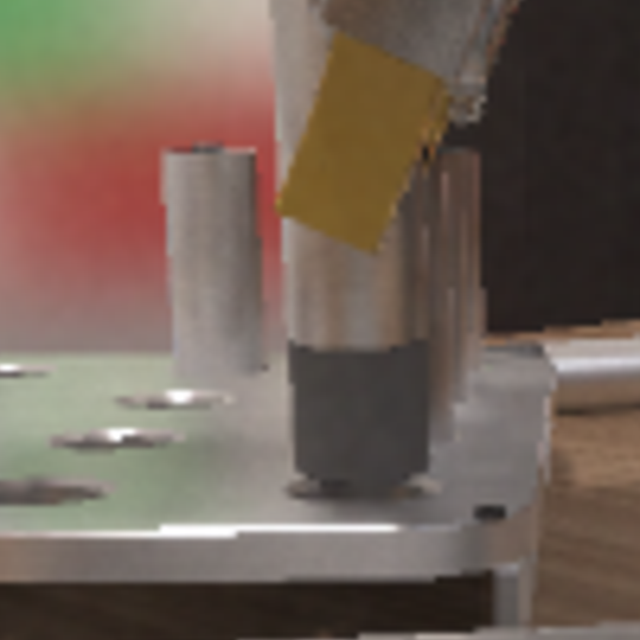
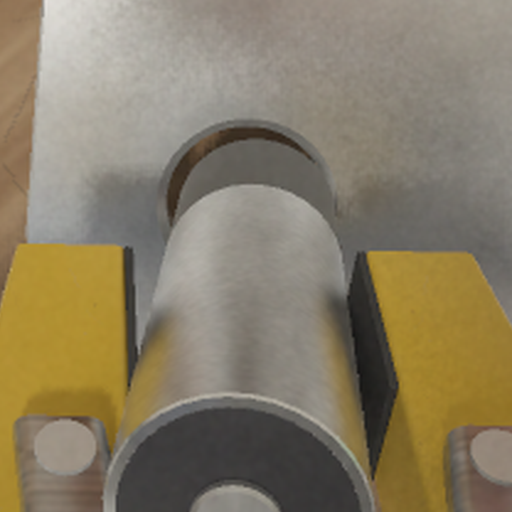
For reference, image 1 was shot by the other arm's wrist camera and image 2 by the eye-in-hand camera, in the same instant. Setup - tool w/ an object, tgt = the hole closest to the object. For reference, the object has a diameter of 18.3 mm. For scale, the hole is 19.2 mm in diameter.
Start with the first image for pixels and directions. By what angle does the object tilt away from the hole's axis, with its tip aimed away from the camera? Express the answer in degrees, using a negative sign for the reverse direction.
6
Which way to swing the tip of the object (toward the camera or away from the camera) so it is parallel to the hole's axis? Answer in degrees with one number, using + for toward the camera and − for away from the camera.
6
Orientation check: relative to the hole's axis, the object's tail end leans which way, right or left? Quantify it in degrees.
0°
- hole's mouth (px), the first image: (363, 488)
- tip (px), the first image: (362, 467)
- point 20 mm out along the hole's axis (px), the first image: (357, 339)
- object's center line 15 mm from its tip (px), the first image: (358, 358)
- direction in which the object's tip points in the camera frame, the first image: [-0.01, 0.95, 0.32]
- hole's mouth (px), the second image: (246, 206)
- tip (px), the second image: (256, 213)
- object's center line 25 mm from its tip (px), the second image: (251, 293)
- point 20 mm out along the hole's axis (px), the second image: (259, 265)
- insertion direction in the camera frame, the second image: [0.08, -0.23, 0.97]
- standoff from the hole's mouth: 3 mm
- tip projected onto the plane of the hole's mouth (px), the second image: (254, 206)
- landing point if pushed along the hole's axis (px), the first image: (363, 486)
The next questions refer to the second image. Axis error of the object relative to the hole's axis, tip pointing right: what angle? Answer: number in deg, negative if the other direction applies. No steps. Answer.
5
